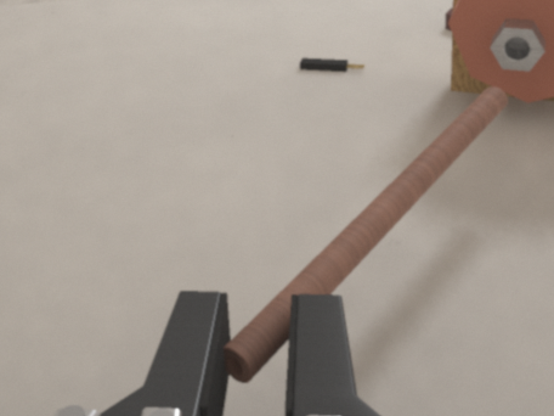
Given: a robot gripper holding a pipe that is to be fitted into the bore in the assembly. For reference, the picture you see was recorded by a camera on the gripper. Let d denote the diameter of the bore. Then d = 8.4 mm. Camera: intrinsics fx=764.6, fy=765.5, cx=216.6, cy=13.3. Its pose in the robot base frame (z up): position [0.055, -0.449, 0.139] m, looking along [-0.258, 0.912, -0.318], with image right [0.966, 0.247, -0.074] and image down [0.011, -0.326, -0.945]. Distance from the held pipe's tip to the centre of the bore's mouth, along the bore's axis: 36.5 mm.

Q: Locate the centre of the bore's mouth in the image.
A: [517, 49]

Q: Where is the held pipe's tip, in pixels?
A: [495, 98]

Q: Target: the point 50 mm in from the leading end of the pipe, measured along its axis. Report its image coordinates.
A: [424, 171]

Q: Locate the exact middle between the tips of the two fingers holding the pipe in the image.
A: [261, 326]

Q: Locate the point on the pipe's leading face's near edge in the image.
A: [497, 87]

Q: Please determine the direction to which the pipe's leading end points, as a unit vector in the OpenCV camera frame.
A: [0.64, -0.32, 0.70]

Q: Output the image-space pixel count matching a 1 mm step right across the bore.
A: 3.0

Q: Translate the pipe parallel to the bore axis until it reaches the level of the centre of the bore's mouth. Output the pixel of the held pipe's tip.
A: [503, 55]

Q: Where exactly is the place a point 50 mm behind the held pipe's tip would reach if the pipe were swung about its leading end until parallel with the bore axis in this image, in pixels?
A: [479, 178]

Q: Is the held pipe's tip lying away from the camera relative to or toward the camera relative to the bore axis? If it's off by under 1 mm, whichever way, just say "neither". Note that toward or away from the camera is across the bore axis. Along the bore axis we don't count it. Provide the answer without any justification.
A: away

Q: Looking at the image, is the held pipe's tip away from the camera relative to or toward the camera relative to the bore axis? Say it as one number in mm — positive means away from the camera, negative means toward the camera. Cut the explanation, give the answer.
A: 3.2

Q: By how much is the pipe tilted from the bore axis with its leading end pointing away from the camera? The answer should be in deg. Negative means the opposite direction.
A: -4

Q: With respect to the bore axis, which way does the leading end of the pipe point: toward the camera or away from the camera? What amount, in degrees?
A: toward, 4°

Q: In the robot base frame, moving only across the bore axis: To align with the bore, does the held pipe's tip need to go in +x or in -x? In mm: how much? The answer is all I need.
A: +x, 4.2 mm

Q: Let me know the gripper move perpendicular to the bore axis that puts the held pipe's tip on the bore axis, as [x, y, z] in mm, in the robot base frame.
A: [4.2, -0.7, 2.8]

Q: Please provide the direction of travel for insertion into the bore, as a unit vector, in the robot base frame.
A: [0.16, 0.99, 0.00]

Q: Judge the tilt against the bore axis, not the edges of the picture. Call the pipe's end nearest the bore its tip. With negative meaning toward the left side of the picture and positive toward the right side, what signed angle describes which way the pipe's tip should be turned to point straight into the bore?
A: -16°

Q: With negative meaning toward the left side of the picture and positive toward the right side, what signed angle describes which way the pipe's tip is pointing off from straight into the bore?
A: +16°

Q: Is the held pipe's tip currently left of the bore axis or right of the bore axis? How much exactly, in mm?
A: left, 3.9 mm
